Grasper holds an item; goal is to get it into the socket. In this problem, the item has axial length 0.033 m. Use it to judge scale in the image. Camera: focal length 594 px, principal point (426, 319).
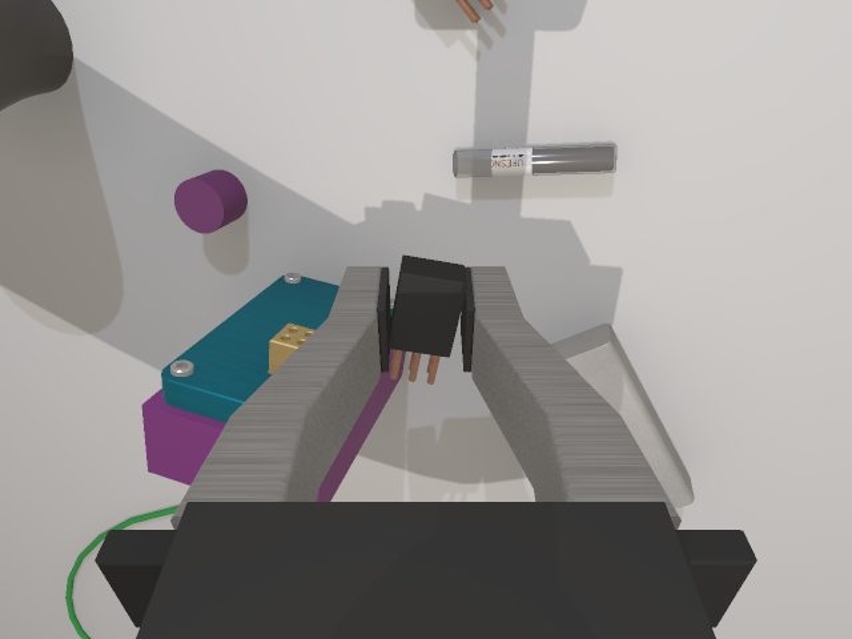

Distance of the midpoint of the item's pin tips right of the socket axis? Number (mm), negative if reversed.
31
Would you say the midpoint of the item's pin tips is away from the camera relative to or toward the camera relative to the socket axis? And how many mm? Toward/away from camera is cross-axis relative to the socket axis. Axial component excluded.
toward, 15 mm
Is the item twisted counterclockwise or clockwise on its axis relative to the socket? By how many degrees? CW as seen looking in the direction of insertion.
counterclockwise, 16°
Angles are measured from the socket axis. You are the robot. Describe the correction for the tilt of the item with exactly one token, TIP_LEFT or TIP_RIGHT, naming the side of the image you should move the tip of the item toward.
TIP_RIGHT
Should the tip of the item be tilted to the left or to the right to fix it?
The tip should be tilted to the right.
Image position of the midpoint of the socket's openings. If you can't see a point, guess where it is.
(305, 338)
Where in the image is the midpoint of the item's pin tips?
(412, 374)
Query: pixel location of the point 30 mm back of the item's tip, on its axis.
(432, 277)
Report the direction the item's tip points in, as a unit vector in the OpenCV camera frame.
[-0.18, 0.85, 0.49]
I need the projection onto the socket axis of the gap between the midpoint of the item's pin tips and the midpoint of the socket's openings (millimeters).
1 mm
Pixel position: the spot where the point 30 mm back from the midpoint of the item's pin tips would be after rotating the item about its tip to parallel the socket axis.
(428, 275)
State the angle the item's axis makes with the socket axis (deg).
2°
